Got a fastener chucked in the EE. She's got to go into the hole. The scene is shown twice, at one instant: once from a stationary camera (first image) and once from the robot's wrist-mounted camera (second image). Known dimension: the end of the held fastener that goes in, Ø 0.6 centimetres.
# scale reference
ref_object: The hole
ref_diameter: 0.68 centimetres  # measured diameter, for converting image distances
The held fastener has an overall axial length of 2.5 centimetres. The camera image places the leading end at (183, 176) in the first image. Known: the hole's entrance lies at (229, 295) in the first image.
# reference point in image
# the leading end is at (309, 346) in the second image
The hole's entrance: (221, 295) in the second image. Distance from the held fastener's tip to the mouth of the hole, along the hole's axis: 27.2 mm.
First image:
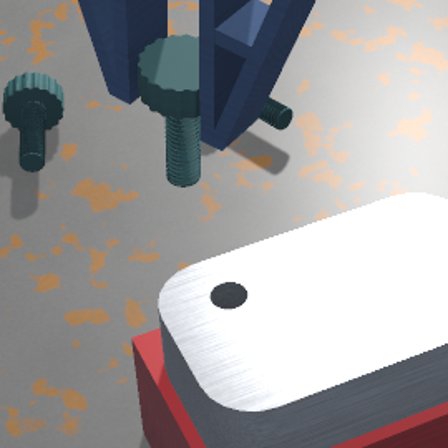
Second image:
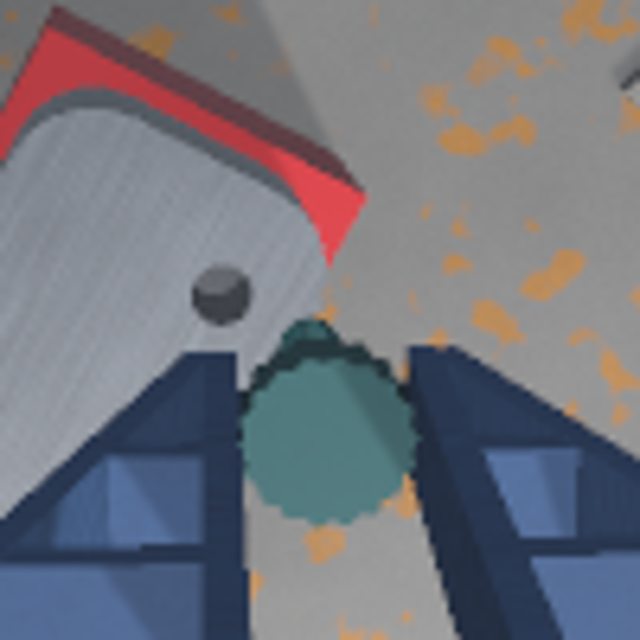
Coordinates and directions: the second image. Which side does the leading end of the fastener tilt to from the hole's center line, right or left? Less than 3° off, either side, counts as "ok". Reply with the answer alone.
Right
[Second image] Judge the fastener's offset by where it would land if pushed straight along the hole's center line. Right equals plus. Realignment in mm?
-6.8 mm
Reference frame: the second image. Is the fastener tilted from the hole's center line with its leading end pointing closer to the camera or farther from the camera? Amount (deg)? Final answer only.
0°
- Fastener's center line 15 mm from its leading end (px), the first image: (183, 108)
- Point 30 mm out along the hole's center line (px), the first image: (220, 170)
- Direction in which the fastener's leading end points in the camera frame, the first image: [-0.06, 0.73, 0.68]
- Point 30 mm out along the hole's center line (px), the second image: (244, 380)
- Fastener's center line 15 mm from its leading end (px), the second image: (320, 401)
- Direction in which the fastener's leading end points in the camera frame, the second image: [0.01, -0.26, 0.97]
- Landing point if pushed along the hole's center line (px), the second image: (280, 274)
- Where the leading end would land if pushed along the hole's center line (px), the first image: (193, 288)
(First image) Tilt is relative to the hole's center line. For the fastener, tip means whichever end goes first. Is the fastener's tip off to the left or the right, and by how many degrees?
The left, 3°
